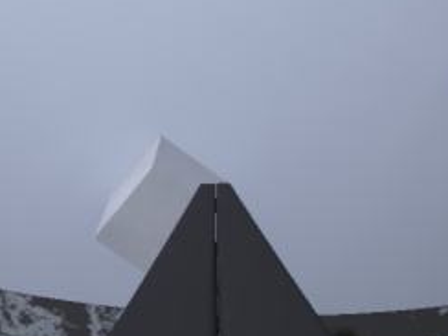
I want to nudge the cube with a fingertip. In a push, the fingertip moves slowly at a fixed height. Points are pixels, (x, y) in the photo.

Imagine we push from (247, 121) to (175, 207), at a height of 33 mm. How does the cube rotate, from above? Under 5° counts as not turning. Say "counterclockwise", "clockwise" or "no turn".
no turn
